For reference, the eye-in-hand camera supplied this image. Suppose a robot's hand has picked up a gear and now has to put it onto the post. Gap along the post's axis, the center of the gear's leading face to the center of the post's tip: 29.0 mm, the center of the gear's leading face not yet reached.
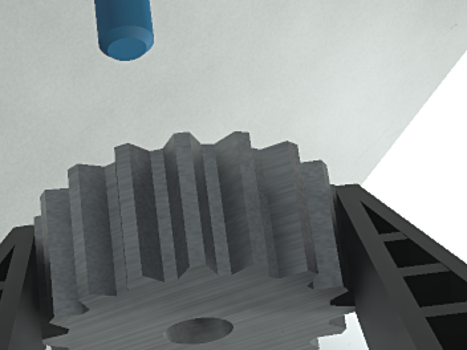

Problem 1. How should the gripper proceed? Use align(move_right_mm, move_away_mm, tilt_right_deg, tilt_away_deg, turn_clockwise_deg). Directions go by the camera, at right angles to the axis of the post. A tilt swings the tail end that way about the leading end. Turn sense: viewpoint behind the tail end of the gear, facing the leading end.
align(-5.7, 0.8, 0, 0, 0)
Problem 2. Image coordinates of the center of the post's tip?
(127, 49)
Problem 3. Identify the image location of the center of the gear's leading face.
(184, 210)
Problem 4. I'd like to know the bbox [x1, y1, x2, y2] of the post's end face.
[107, 37, 146, 61]
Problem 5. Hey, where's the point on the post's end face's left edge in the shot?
(107, 52)
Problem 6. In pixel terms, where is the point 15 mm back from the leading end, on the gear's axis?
(195, 305)
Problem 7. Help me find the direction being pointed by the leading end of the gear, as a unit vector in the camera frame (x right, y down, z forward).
[-0.09, -0.93, 0.36]
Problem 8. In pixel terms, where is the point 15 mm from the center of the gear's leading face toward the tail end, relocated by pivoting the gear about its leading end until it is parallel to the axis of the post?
(195, 305)
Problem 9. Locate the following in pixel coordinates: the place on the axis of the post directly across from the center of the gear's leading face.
(145, 217)
